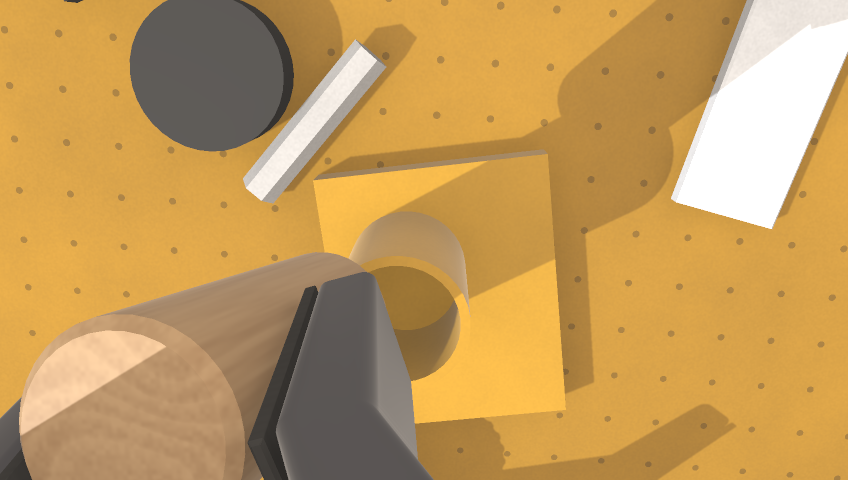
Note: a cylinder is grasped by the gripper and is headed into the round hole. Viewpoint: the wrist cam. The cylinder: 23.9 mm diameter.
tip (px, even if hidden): (324, 317)
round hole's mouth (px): (398, 325)
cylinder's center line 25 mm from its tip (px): (270, 350)
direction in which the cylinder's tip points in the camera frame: [0.18, -0.08, 0.98]
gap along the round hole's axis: 11 mm
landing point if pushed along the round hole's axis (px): (333, 296)
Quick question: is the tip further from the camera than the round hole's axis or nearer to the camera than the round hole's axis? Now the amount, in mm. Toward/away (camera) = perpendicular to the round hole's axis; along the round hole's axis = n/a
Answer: nearer, 2 mm
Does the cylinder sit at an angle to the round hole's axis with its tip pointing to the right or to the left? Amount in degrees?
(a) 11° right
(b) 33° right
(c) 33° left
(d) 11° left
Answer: a
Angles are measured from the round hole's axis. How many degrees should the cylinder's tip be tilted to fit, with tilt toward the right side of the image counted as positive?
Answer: -11°
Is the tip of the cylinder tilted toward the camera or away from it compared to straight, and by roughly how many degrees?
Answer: Away from the camera, 8°
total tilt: 14°
